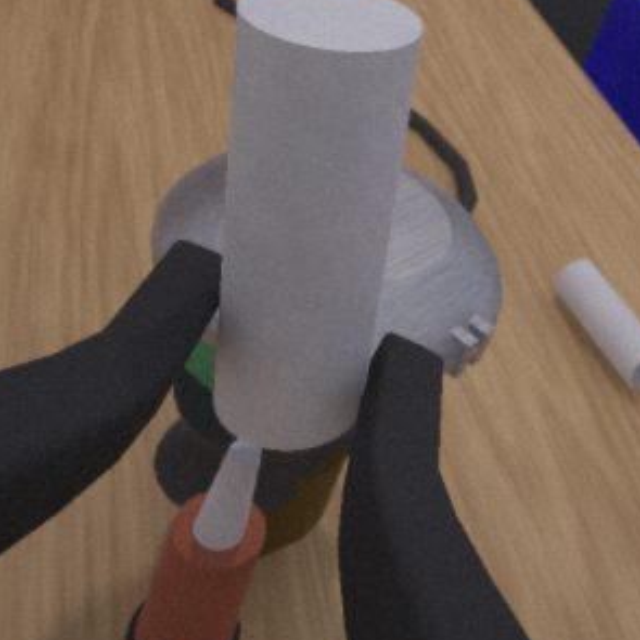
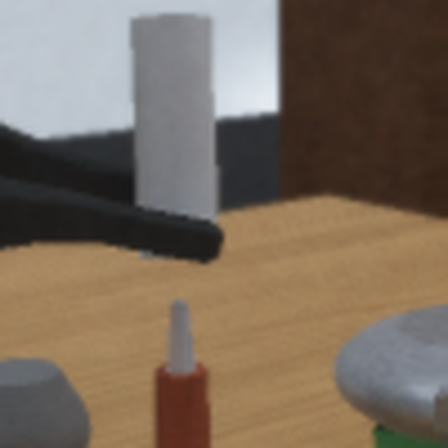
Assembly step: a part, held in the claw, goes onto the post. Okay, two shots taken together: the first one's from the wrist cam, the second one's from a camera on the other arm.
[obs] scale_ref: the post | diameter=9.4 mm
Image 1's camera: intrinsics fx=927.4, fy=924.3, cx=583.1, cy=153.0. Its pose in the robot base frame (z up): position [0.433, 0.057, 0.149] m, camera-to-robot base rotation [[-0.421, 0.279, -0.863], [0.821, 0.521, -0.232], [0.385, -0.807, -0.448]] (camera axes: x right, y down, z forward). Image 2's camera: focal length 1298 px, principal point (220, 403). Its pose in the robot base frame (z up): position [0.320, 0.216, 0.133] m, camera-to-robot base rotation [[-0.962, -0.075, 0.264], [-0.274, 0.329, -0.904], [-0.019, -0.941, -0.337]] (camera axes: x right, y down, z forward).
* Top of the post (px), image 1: (245, 451)
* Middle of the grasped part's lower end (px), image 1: (290, 398)
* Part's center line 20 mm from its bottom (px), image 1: (311, 204)
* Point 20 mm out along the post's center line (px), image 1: (301, 285)
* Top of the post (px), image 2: (179, 303)
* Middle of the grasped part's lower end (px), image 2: (179, 257)
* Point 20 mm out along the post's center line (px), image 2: (175, 177)
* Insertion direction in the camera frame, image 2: [0.02, 0.94, 0.34]
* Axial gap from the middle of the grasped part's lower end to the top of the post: 7.9 mm
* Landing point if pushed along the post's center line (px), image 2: (180, 306)
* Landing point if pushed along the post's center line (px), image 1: (269, 458)
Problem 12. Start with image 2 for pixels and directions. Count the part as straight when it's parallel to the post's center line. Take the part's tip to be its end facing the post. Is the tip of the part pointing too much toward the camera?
Yes
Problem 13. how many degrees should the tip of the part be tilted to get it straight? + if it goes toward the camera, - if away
-10°
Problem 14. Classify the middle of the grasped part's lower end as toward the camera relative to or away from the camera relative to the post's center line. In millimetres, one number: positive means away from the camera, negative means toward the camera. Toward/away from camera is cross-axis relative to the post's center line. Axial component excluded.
-2.1
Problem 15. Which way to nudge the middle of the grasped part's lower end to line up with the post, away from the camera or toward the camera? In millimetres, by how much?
2.1 mm away
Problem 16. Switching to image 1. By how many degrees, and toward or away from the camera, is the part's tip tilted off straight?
2 degrees, toward the camera.
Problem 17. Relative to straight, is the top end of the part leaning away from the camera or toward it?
It leans 2 degrees away from the camera.
